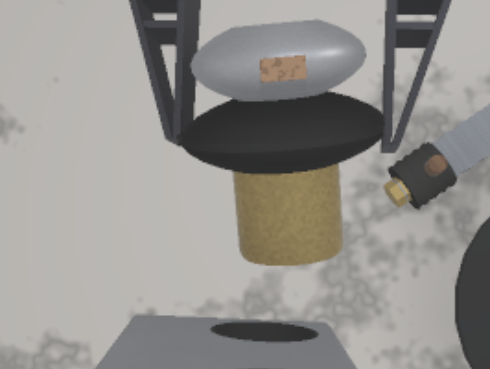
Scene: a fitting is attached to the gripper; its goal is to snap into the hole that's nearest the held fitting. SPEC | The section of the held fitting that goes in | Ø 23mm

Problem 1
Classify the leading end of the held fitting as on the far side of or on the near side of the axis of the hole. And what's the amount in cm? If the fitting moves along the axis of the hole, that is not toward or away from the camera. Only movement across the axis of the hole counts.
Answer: 0.44 cm to the far side
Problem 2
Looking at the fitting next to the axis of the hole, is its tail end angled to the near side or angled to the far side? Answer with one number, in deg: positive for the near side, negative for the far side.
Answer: 11
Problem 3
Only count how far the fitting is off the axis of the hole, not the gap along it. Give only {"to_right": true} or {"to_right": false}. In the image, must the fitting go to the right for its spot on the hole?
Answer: {"to_right": false}
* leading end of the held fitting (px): [291, 251]
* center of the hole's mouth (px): [264, 331]
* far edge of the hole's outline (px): [265, 322]
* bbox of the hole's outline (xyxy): [210, 321, 318, 342]
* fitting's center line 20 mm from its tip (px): [285, 162]
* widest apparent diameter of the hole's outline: 108 px
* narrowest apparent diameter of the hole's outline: 20 px
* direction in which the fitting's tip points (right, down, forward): [0.09, 0.98, 0.20]
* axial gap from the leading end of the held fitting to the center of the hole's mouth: 1.72 cm
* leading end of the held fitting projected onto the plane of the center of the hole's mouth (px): [288, 328]
